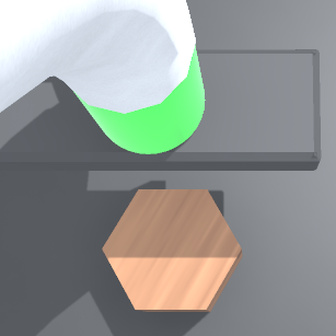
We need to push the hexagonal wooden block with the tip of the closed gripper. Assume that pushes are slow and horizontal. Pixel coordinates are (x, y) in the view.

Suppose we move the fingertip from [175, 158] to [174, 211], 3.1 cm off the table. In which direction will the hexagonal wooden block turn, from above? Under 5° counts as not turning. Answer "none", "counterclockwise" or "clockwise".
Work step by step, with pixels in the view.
In the view, it goes mostly down.
The center of mass is at [175, 252].
The push's line passes through the center of mass.
Pushing down, through the center of mass, slides it with almost no turn.
Answer: none
